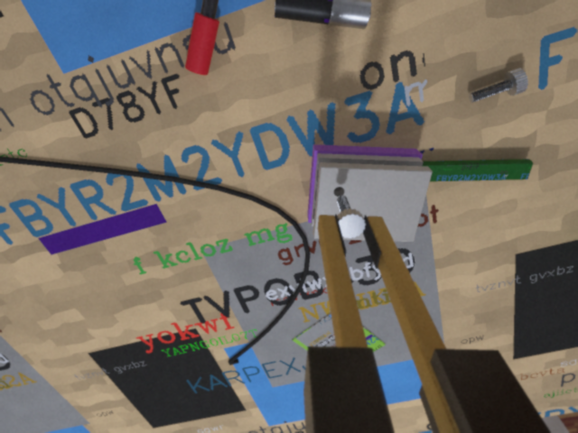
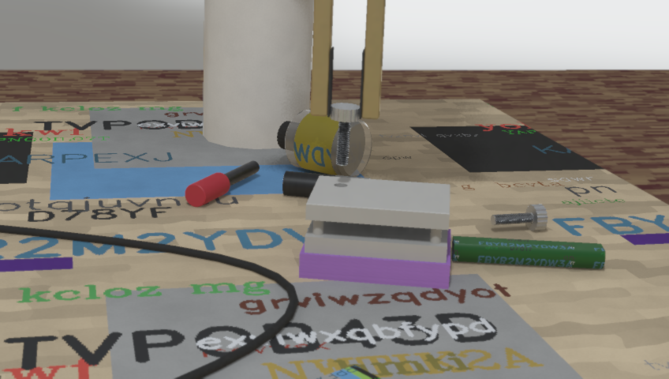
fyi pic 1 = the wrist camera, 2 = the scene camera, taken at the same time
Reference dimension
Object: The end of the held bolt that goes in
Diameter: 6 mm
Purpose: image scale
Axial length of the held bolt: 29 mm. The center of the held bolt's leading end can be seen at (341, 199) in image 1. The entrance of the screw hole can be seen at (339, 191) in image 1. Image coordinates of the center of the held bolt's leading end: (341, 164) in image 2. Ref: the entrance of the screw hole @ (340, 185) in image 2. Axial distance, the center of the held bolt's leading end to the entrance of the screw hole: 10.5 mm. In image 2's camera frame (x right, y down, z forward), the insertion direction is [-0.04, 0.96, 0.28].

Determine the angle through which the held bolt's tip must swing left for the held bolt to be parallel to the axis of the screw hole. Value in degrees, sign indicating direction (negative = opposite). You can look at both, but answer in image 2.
-1
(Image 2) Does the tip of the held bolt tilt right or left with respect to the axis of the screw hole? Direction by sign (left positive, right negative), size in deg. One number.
1
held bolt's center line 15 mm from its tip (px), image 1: (346, 212)
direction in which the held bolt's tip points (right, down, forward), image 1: [-0.03, -0.52, 0.85]
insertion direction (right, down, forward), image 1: [0.00, -0.49, 0.87]
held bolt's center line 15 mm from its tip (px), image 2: (343, 134)
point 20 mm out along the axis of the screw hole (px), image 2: (342, 145)
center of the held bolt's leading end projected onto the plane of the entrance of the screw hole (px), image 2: (341, 185)
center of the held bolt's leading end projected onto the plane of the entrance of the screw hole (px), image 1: (339, 191)
